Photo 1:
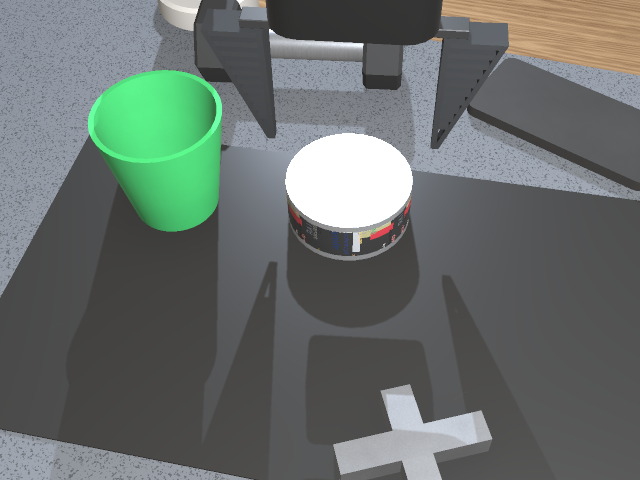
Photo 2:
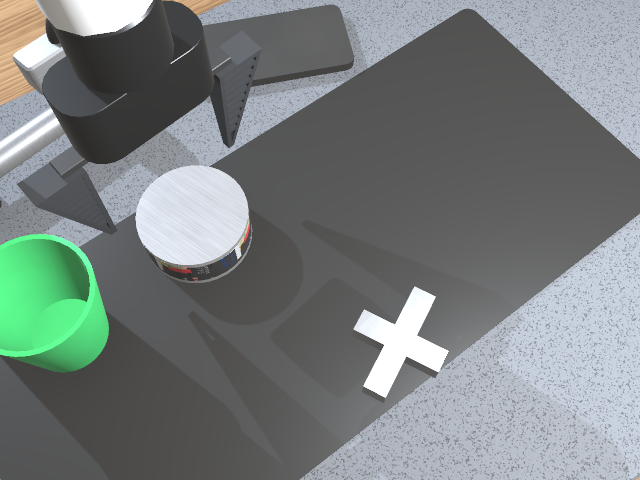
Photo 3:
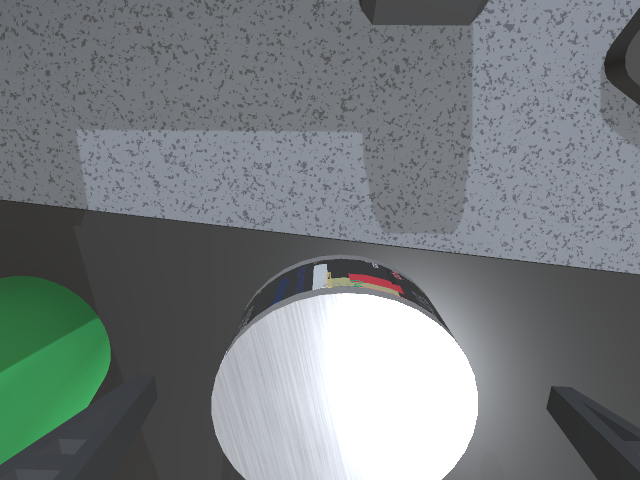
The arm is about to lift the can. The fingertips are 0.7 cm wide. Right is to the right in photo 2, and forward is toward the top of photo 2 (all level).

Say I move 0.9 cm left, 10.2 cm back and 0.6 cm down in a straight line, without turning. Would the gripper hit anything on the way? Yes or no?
Yes
